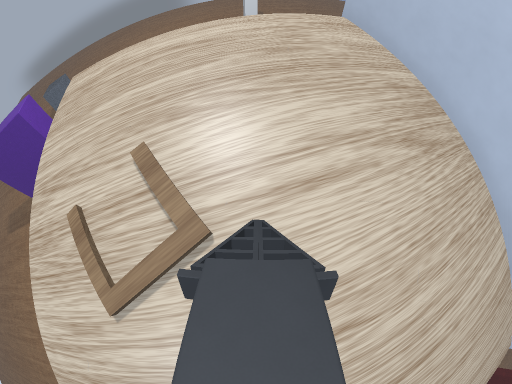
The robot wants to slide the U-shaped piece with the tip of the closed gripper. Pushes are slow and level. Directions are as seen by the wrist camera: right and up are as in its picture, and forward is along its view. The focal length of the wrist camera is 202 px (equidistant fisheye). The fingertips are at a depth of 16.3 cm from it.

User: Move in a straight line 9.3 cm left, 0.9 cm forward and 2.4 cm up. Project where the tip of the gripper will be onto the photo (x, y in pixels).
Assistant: (156, 195)

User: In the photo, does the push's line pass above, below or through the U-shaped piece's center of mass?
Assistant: Above it

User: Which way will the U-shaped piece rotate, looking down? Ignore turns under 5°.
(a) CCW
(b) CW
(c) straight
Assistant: a
